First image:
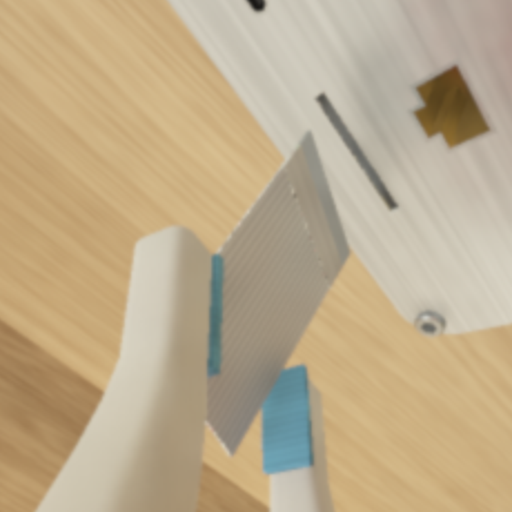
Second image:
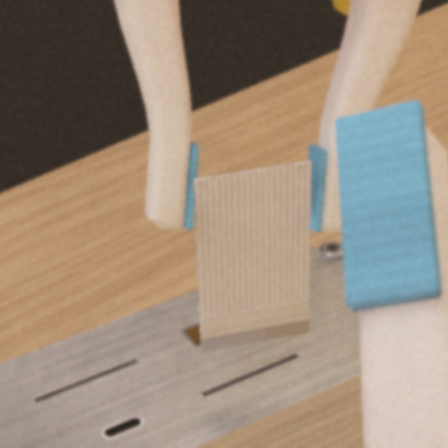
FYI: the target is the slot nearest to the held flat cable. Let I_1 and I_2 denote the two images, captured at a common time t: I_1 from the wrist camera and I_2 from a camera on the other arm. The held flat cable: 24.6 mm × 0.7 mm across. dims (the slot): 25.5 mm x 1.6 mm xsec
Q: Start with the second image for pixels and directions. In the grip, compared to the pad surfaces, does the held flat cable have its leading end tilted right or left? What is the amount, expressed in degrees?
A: 12.2 deg right

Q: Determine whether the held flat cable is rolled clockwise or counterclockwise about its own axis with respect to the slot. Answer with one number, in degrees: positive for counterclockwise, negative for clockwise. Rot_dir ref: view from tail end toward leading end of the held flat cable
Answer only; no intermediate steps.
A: -17.6

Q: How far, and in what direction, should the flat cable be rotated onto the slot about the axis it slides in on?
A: 17.6 degrees counterclockwise

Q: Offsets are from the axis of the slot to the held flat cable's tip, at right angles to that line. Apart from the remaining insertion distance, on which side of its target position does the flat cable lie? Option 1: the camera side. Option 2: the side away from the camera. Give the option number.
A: 1

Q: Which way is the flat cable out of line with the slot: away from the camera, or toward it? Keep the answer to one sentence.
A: It is out of line toward the camera.

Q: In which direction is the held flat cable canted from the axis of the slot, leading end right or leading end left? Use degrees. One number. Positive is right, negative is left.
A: +0.3

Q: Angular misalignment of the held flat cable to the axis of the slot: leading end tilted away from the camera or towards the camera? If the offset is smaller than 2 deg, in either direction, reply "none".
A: Away

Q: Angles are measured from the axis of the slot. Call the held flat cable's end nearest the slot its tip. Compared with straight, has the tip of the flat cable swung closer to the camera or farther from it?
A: farther
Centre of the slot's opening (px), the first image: (359, 156)
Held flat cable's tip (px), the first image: (330, 196)
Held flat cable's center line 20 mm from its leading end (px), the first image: (281, 272)
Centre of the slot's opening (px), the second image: (251, 373)
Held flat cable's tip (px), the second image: (255, 341)
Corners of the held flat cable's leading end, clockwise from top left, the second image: (202, 349), (306, 330), (307, 332), (203, 352)
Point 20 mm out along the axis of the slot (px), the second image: (250, 302)
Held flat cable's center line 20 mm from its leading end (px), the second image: (254, 272)
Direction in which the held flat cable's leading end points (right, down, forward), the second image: [0.03, 0.87, 0.50]
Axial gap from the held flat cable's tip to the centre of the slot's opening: 10.9 mm
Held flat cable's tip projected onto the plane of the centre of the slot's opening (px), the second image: (255, 379)
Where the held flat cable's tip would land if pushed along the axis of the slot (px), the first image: (349, 160)

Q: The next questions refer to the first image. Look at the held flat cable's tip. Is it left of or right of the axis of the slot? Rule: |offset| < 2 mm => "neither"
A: neither

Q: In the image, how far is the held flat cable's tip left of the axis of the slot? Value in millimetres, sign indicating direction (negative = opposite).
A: +1.4
